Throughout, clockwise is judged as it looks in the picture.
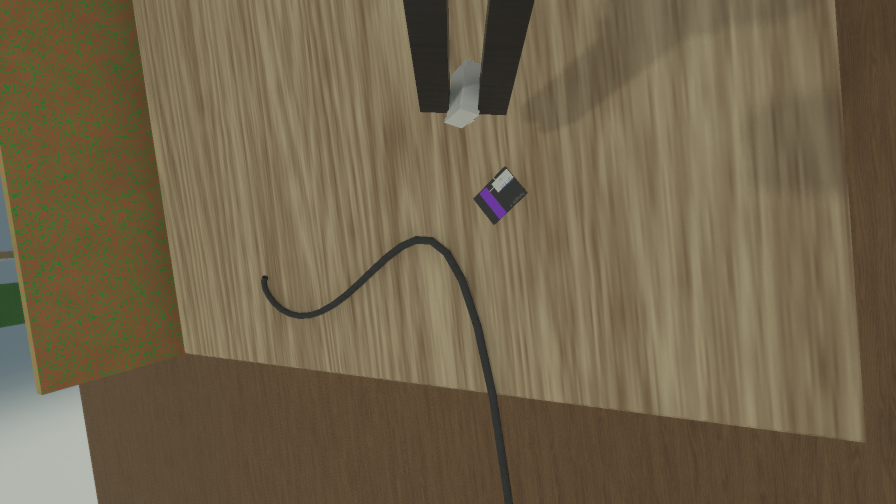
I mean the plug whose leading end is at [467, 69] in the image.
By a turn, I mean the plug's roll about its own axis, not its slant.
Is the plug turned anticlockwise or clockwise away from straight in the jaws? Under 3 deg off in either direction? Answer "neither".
clockwise
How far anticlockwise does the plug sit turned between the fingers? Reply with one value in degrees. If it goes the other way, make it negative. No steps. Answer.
-25
